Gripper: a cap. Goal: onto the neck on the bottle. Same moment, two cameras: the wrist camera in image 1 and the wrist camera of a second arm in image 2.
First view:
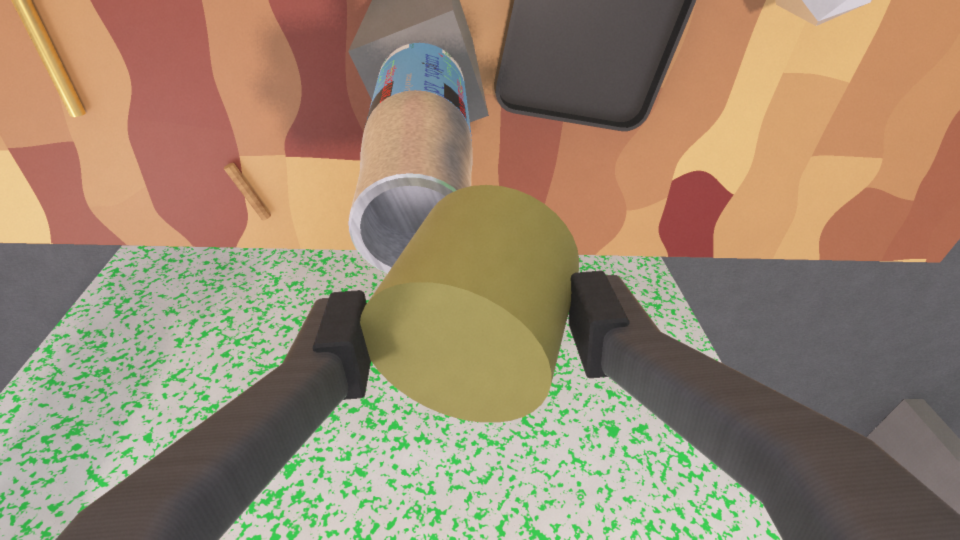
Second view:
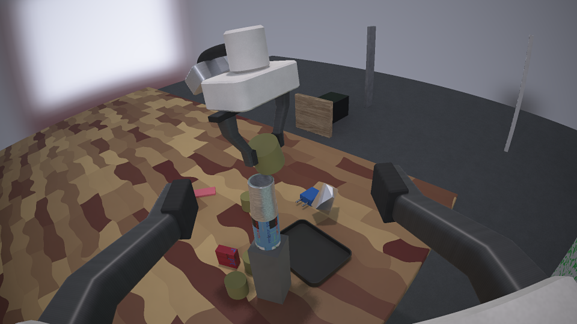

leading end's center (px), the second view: [270, 162]
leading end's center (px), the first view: [498, 255]
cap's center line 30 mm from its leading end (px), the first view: [454, 353]
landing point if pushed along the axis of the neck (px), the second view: [270, 172]
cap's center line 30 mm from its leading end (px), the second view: [262, 145]
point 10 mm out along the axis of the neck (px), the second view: [259, 172]
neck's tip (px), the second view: [260, 180]
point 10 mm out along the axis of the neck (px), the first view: [411, 256]
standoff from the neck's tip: 12.6 mm
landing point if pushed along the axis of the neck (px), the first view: [493, 224]
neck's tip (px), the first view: [412, 231]
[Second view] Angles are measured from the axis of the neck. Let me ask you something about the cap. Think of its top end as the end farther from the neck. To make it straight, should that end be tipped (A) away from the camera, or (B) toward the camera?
A
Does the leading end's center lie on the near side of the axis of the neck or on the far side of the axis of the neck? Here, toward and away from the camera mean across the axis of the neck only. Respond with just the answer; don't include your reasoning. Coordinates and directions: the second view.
far side
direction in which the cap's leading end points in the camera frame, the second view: [0.24, 0.63, 0.74]
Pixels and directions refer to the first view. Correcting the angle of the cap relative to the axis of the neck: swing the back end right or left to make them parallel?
right
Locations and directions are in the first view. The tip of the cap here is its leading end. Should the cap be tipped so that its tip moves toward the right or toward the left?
Its tip should move toward the left.
